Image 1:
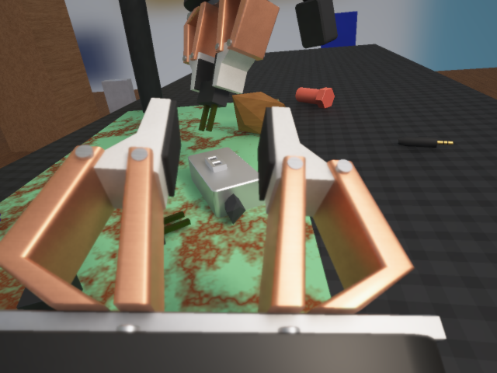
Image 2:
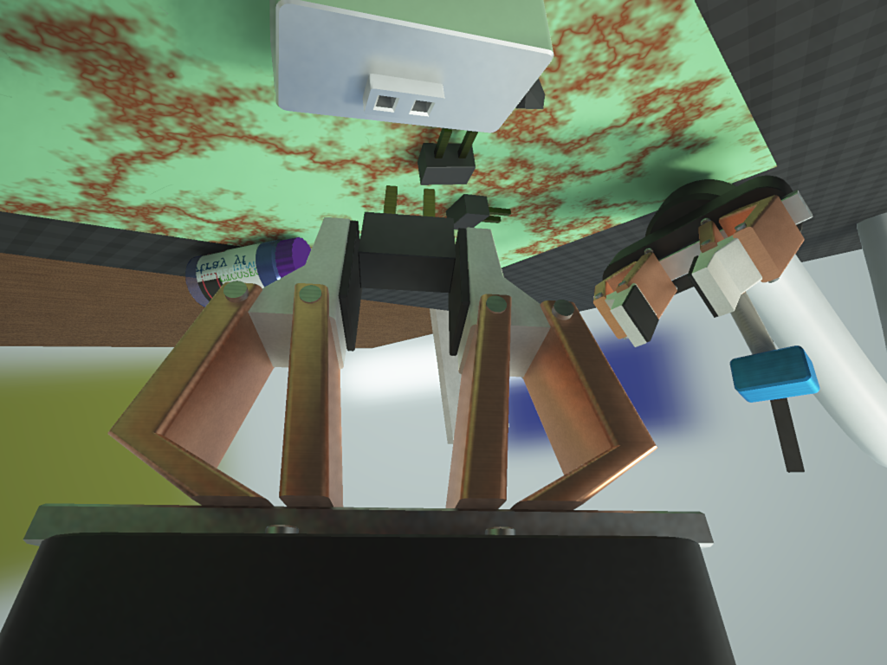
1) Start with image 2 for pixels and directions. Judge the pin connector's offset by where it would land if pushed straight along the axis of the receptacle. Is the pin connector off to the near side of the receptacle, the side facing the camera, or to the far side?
far

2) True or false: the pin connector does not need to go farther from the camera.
True

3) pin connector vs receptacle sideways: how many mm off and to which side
2 mm, left

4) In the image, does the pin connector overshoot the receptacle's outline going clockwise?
No.

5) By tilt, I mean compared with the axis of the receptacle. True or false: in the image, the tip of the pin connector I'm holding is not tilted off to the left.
True

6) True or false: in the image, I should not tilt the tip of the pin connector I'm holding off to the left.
False

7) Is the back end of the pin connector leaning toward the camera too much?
Yes

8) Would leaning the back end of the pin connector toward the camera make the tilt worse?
Yes
